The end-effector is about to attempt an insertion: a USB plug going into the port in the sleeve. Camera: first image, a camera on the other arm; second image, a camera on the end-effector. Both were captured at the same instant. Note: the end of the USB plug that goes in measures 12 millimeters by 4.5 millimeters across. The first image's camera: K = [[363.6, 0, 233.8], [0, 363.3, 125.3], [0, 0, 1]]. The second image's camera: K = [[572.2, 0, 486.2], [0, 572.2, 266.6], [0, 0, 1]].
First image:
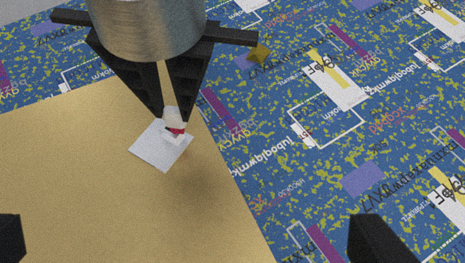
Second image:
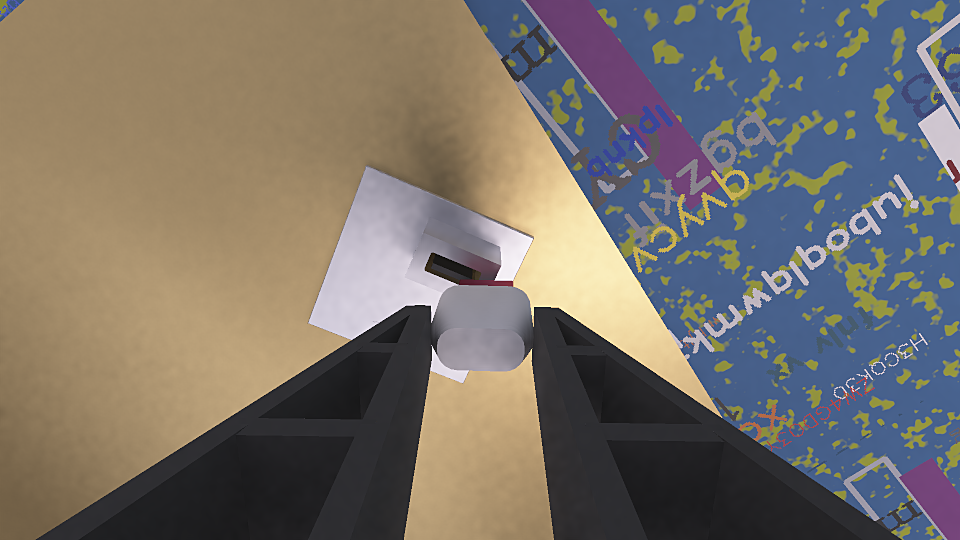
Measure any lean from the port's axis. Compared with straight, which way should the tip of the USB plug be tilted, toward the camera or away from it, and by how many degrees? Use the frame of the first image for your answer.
Away from the camera, 3.2°

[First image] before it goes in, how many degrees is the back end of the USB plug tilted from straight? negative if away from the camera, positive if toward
-3.2°

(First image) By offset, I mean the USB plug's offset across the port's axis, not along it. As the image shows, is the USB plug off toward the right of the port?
Yes

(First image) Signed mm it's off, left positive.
-5 mm

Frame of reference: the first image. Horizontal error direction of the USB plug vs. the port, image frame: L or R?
R

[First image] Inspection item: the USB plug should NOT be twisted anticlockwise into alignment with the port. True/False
True

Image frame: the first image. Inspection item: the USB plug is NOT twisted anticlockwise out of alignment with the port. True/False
False

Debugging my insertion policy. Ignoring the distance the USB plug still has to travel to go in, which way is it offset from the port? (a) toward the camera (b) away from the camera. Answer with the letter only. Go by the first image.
a
